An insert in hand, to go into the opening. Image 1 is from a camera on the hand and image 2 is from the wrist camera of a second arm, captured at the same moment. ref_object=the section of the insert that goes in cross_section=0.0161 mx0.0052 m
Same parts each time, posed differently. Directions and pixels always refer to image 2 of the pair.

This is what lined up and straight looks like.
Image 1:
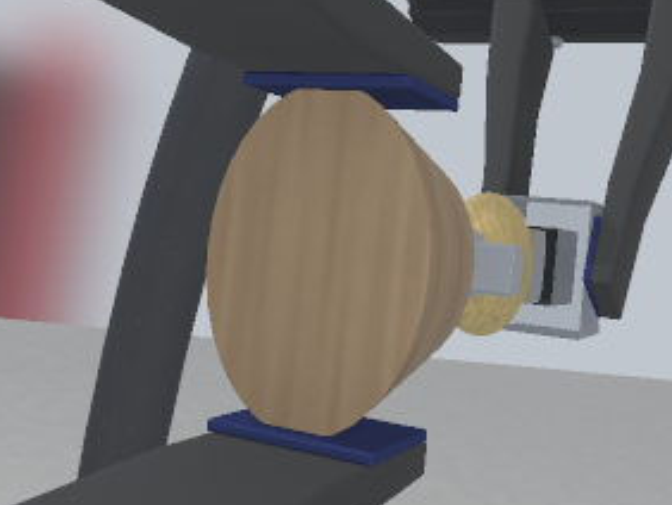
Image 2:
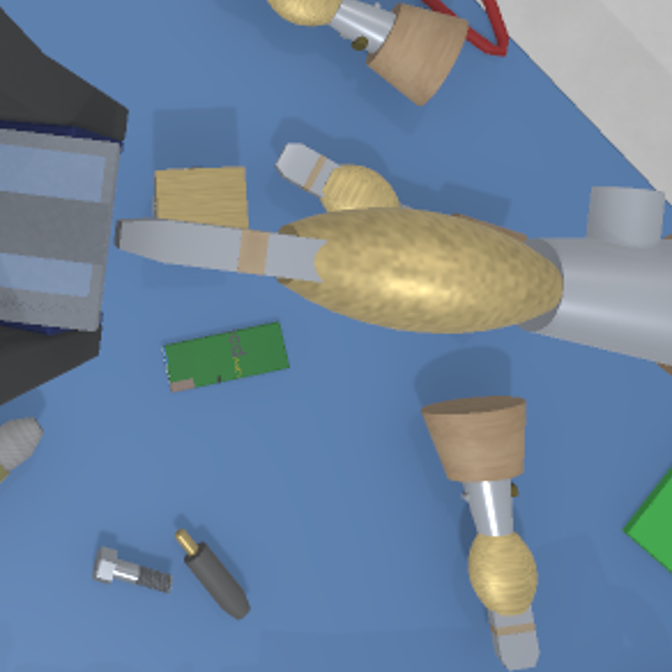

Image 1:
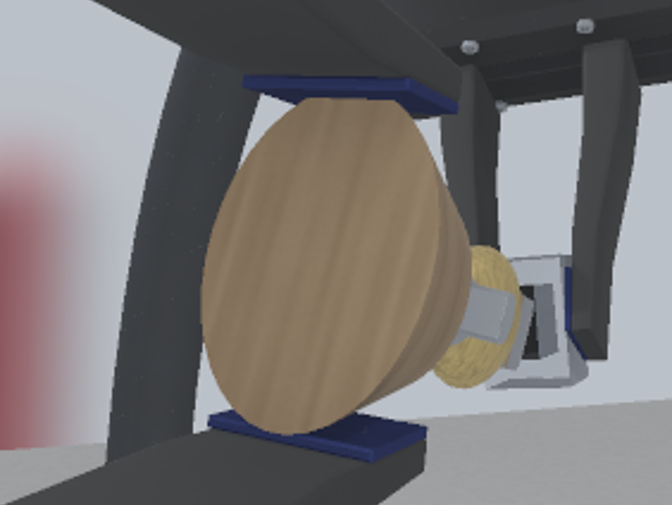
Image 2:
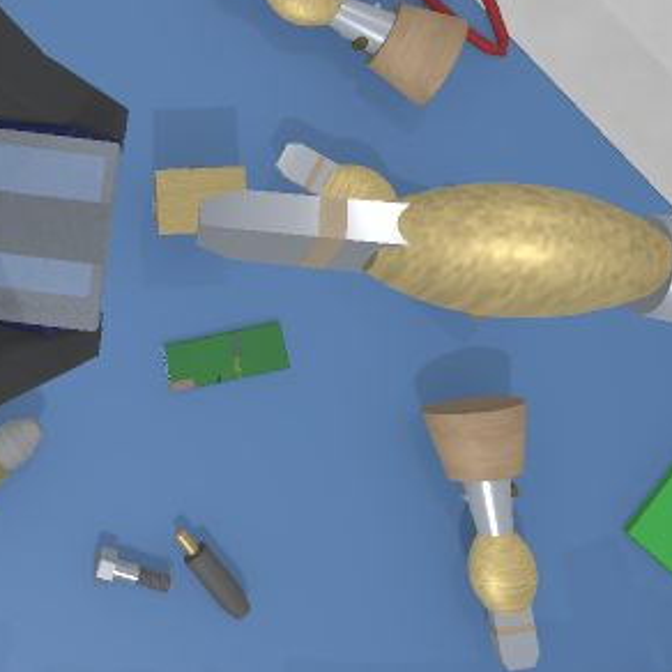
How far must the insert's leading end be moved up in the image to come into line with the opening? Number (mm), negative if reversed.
-2.7

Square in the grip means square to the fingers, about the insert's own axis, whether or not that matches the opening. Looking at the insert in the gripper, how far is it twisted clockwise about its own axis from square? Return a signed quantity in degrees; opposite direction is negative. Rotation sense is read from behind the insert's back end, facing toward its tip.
+6.6

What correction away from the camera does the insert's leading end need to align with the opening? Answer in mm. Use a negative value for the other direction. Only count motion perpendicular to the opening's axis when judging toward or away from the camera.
-2.4
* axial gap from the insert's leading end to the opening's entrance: 12.8 mm
